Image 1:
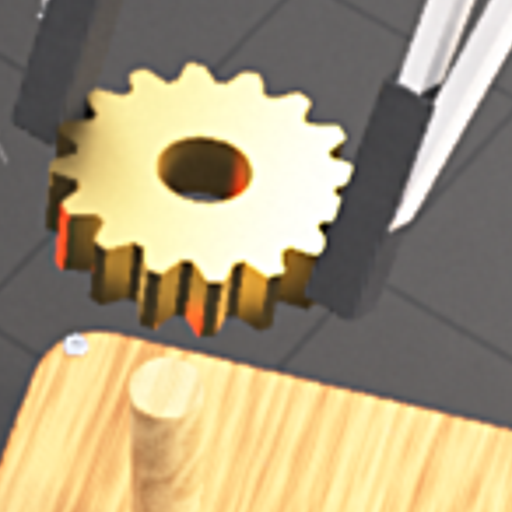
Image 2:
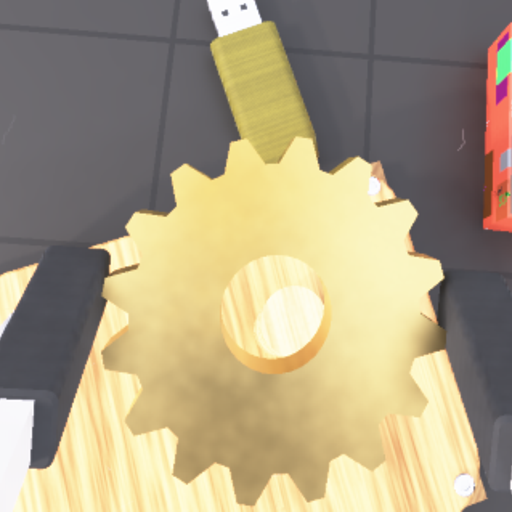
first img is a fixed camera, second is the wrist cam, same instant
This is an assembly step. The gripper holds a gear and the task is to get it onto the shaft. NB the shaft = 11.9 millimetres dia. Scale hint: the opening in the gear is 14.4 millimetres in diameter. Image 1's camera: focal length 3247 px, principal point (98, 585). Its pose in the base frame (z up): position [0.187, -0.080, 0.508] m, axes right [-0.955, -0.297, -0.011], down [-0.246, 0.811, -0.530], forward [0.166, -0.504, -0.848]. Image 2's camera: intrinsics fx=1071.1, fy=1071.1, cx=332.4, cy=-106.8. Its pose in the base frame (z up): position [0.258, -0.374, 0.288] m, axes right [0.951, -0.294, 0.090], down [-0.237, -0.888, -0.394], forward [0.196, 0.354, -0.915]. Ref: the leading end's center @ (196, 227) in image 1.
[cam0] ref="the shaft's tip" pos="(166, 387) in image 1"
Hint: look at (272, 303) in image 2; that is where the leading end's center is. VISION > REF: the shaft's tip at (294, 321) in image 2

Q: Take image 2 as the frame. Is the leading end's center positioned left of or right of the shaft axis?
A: Left
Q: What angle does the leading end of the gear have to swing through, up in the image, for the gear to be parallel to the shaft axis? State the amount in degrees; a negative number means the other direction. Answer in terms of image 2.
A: -9
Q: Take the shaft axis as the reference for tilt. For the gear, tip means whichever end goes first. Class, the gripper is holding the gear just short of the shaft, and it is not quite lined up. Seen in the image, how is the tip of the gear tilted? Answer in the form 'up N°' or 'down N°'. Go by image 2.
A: up 9°
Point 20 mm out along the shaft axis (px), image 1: (167, 312)
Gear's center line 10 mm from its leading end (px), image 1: (203, 177)
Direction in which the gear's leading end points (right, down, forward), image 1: [-0.08, 0.63, 0.77]
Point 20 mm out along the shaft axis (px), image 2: (301, 317)
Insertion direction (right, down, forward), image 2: [-0.09, 0.39, 0.91]
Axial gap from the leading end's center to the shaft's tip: 46.5 mm
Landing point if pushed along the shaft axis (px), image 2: (262, 314)
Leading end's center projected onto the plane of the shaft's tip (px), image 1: (192, 408)
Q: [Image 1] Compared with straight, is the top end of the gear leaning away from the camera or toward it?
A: Away
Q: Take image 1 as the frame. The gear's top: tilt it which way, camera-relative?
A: Toward the camera.
